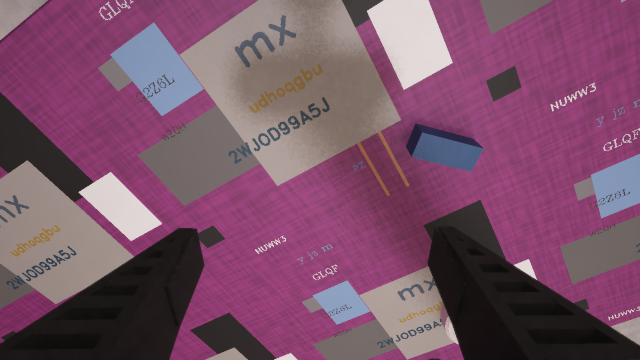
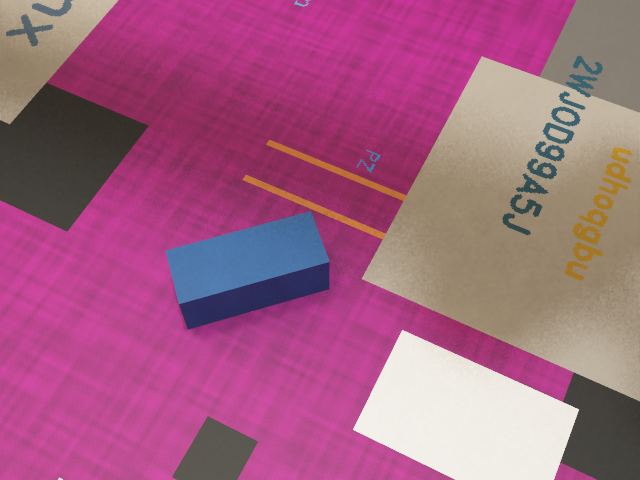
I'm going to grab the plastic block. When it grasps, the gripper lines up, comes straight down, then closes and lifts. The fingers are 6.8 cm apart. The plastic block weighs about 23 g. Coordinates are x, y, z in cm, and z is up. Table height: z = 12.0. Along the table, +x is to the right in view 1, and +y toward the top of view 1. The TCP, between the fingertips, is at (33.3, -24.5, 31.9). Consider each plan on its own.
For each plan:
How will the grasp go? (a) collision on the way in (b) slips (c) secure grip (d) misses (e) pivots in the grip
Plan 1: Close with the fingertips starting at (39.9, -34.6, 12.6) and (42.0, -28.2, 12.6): a
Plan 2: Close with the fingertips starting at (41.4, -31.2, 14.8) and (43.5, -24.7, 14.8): d
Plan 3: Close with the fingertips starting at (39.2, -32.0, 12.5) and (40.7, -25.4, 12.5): d
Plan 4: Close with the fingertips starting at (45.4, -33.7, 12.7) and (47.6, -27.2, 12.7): c
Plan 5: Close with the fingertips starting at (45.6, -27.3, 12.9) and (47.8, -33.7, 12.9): b
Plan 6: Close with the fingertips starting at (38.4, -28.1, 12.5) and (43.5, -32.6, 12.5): b
